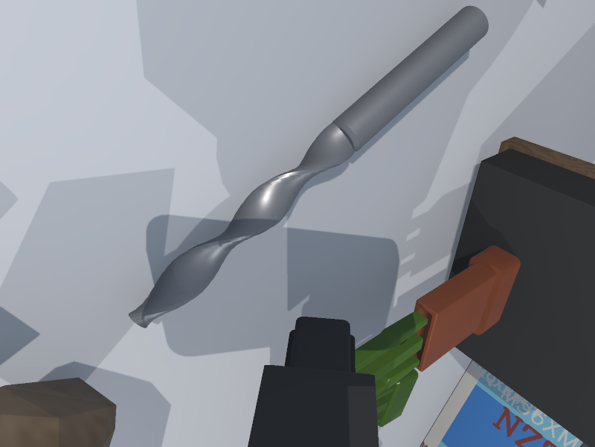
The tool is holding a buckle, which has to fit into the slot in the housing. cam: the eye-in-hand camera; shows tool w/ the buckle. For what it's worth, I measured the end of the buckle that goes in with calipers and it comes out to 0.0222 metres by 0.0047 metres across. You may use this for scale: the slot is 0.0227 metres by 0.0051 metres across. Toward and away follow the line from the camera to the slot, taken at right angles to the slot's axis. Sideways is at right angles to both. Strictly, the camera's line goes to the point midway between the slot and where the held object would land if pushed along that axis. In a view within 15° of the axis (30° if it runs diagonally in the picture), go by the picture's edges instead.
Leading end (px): x=417, y=338
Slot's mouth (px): x=418, y=337
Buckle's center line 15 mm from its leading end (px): x=381, y=363
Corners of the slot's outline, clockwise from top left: x=418, y=305, x=432, y=315, x=418, y=367, x=406, y=357
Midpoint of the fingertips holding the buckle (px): x=318, y=396
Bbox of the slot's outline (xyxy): [406, 305, 432, 367]
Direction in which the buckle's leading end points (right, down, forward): [0.80, -0.35, 0.48]
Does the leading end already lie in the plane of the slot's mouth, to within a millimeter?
Yes
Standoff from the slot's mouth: 0.06 cm
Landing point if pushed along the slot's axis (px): x=418, y=337
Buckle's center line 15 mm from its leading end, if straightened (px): x=382, y=362
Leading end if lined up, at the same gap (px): x=417, y=338
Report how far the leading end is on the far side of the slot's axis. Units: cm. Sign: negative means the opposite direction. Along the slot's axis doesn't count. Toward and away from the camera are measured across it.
0.00
